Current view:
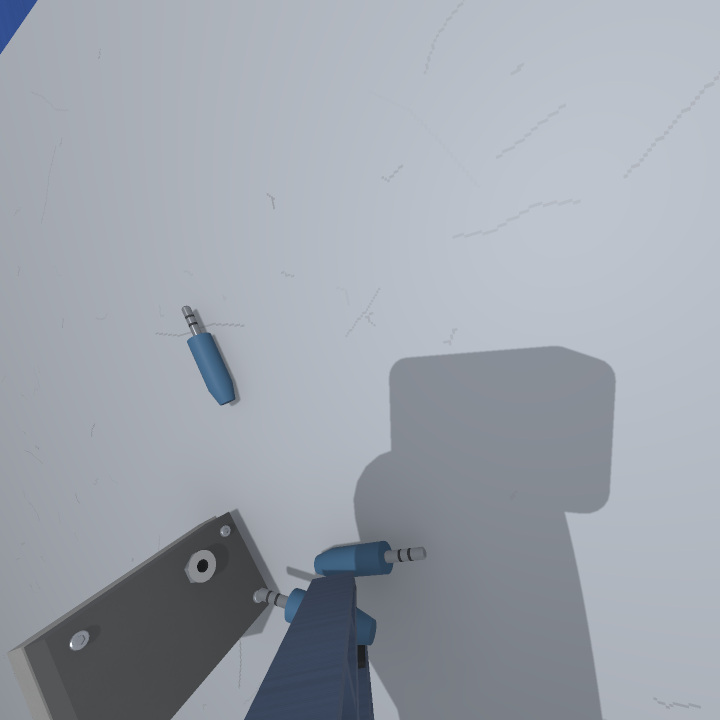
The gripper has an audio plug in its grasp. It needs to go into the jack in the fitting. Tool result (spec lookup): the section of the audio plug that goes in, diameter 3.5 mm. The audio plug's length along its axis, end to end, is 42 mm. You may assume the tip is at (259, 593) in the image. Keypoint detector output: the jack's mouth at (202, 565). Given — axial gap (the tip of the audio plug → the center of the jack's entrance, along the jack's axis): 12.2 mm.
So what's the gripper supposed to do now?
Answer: Swing the audio plug's back end 27 degrees up in the image and 15 degrees towards the camera, pivoting on its tip. Move the audio plug 14.3 mm up in the image and 12.3 mm towards the camera. Then guide it straight in.

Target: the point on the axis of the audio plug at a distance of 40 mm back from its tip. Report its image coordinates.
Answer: (365, 629)

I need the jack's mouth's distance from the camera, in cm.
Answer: 14.9 cm

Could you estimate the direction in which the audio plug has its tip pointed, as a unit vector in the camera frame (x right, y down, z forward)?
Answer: [-0.91, 0.01, 0.41]

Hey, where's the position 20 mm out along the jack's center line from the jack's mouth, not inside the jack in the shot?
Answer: (235, 551)

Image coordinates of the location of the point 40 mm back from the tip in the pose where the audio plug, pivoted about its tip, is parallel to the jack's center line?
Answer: (342, 567)

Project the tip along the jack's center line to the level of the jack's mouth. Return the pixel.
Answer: (238, 599)
